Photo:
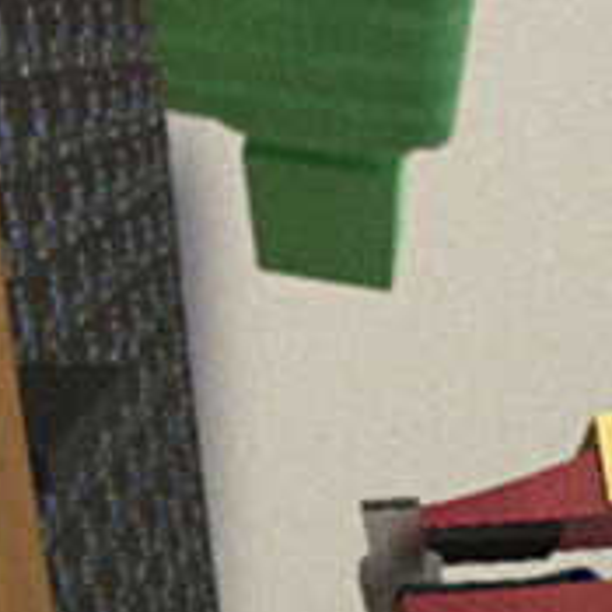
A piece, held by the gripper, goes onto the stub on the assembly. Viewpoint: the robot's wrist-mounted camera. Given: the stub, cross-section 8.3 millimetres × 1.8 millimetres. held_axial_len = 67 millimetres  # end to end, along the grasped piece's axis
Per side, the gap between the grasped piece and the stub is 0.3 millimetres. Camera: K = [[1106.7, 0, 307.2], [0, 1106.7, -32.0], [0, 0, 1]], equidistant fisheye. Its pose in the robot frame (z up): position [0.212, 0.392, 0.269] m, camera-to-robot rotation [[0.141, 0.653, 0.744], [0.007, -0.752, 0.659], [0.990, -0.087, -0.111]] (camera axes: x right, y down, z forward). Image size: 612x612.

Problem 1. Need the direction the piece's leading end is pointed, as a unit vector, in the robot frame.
[0.99, -0.10, -0.10]

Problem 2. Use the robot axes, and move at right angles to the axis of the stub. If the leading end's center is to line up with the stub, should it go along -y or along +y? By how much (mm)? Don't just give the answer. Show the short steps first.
Move right ≈ 2.4 mm, along [0.05, 0.13, 0.99]
Move to the far side ≈ 0.5 mm, along [0.17, 0.98, -0.13]
y: 2.4 × 0.13 + 0.5 × 0.98 = 0.8 mm
Answer: +y, 0.8 mm

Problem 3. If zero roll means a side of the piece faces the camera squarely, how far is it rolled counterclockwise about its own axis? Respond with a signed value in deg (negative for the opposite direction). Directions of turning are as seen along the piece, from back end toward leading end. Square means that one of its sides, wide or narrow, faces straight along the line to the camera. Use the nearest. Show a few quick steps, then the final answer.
Across its leading end, its midline runs from (263, 243) to (398, 265)
Square to the camera, that would run from (261, 257) to (398, 251)
So it's rolled about 14° clockwise
Answer: -14

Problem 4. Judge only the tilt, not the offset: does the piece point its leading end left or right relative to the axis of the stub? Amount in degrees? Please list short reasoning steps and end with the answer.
Leading end at (330, 254)
30 mm back along its center line: (322, 39)
If it were straight, that would be at (290, 19)
The difference has a component of 28.0 px right
At about 13.34 px/mm, that's 28.0 / 13.34 = 2.1 mm
Its back end leans asin(2.1 / 30) = 4° that way, so its leading end points left
Answer: Left, 4 degrees

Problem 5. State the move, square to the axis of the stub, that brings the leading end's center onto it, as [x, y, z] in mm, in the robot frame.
[0.2, 0.8, 2.3]

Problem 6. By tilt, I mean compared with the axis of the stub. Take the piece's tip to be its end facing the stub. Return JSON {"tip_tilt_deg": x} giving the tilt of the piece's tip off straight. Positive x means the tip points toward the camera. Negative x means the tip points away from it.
{"tip_tilt_deg": -5}

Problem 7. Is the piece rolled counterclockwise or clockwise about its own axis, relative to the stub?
Clockwise

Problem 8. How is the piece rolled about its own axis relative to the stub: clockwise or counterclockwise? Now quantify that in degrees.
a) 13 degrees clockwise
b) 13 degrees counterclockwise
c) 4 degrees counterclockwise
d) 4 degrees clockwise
a
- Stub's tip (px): (390, 502)
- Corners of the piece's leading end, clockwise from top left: (271, 216), (403, 237), (392, 294), (255, 271)
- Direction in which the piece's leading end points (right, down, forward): [0.04, 0.73, 0.68]
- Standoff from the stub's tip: 61.3 mm
